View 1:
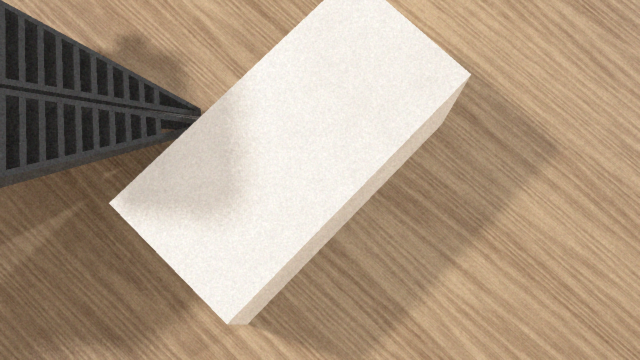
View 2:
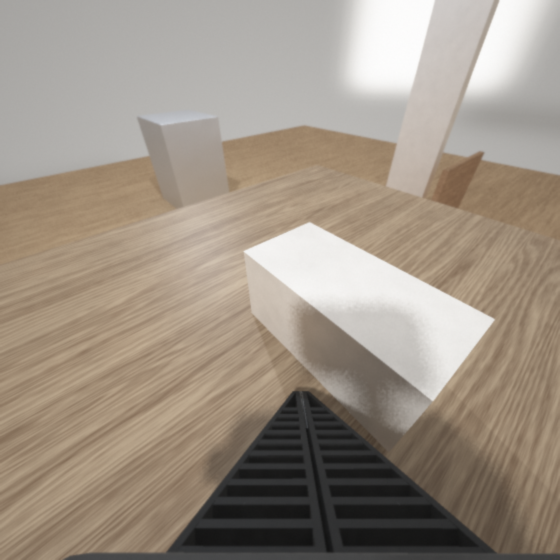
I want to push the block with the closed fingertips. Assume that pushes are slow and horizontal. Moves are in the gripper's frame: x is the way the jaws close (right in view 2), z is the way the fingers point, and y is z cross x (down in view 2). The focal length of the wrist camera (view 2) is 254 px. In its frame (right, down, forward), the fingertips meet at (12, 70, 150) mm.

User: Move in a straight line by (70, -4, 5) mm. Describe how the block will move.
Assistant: It slides, and turns counterclockwise by about 30° (seen from above).
